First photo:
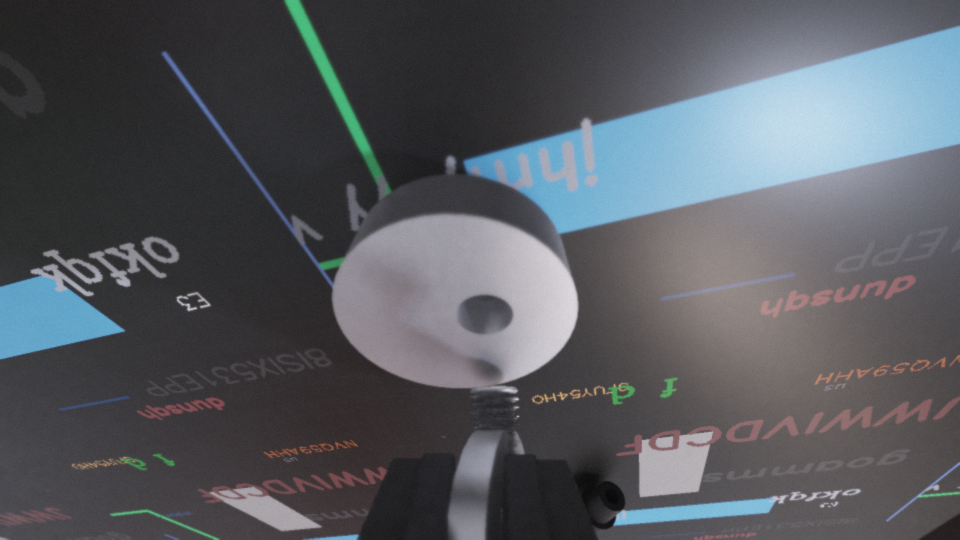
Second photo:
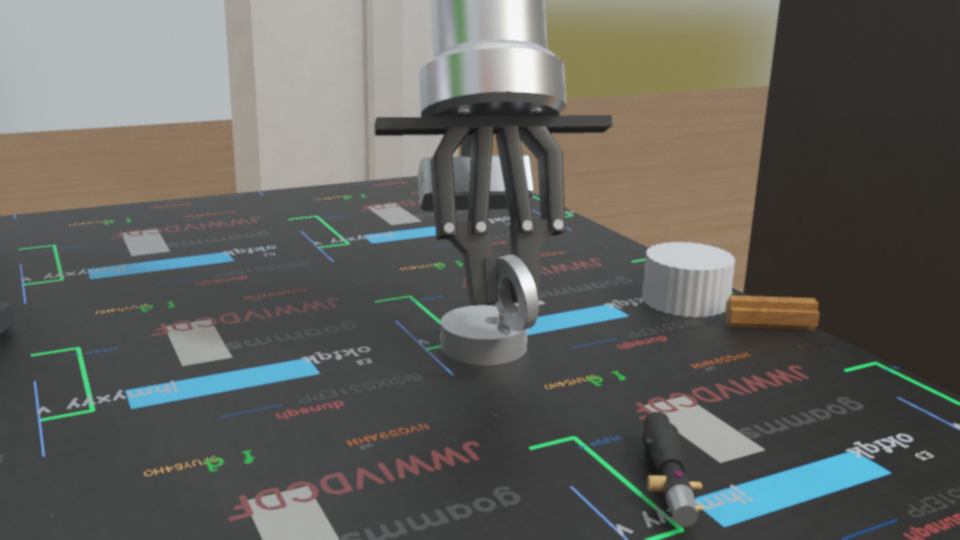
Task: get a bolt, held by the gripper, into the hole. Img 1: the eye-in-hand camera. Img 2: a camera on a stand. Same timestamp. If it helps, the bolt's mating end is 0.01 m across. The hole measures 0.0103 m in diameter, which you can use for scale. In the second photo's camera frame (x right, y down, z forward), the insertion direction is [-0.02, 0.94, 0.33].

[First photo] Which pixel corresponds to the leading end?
(494,388)

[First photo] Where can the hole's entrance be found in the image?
(484,315)

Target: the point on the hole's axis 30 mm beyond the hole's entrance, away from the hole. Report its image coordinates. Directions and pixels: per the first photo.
(483,501)

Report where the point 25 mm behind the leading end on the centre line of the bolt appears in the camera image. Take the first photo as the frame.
(497,535)

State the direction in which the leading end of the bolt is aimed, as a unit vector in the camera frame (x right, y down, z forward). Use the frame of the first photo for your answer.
[-0.02, -0.92, 0.38]

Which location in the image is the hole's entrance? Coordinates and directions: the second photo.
(493,320)

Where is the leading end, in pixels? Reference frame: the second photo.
(505,327)

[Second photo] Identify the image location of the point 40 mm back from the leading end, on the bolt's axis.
(518,271)

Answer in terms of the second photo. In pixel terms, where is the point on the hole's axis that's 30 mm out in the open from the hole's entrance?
(495,264)

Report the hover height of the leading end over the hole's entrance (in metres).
0.0035 m

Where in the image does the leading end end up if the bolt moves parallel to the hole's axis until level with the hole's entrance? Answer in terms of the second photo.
(505,334)

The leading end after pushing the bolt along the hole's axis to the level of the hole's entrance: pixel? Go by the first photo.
(493,374)

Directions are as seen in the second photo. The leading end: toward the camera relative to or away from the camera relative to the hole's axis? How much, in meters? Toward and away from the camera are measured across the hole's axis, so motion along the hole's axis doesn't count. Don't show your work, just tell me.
Toward, 0.0169 m

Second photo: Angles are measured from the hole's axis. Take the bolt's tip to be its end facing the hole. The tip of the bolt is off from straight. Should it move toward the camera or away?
toward

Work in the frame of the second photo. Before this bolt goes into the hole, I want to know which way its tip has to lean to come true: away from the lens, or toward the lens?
Toward the lens

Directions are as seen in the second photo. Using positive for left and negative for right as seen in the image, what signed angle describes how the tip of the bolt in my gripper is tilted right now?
7°

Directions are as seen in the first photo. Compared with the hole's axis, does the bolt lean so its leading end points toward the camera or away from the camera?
Toward

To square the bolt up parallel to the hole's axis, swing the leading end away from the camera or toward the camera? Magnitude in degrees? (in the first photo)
Away, 28°
